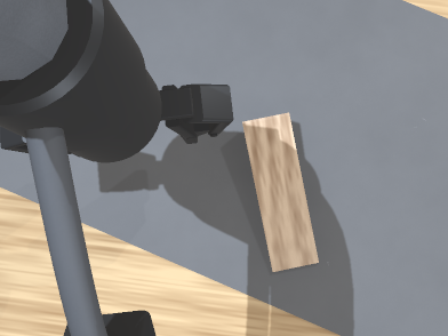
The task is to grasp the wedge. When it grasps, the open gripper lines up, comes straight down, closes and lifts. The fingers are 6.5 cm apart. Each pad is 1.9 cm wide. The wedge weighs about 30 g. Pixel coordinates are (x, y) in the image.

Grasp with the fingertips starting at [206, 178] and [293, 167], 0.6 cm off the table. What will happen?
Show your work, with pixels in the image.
Way in: a finger hits the wedge at [293, 151].
Answer: A finger hits the wedge on the way in.
